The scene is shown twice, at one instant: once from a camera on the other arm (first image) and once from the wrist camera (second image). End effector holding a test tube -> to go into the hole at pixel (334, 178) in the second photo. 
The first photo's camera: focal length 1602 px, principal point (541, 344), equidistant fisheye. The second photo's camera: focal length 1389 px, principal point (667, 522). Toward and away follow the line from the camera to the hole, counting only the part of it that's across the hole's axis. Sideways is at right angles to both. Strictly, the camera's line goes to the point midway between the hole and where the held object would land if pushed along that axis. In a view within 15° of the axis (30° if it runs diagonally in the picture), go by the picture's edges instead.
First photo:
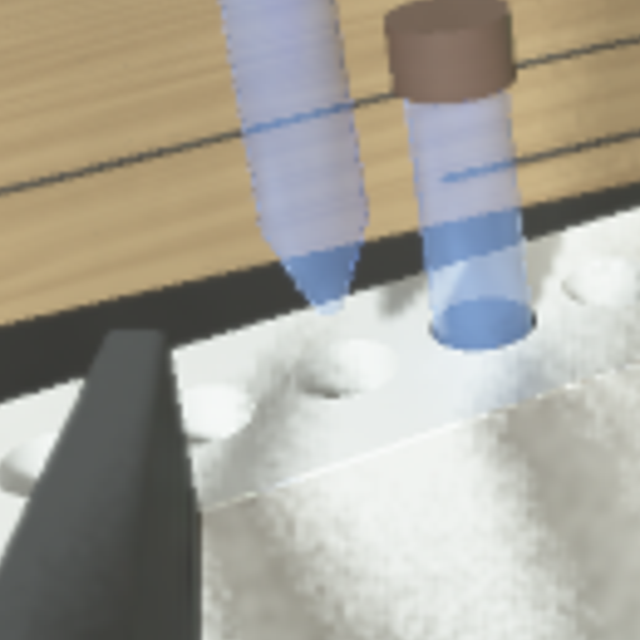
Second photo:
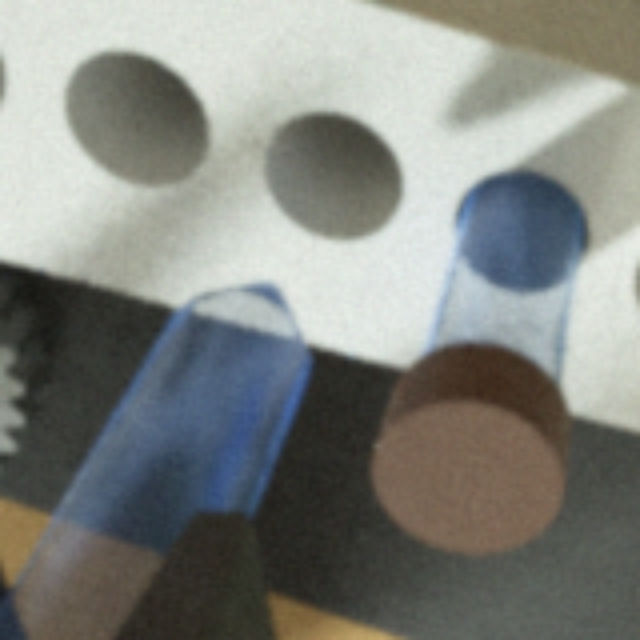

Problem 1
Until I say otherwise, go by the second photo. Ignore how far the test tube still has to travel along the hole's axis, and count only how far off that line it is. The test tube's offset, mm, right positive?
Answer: -0.8 mm

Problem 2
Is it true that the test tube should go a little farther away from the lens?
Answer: No

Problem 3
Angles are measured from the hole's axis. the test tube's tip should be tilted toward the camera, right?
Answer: yes

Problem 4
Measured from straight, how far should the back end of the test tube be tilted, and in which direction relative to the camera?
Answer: 3°, away from the camera
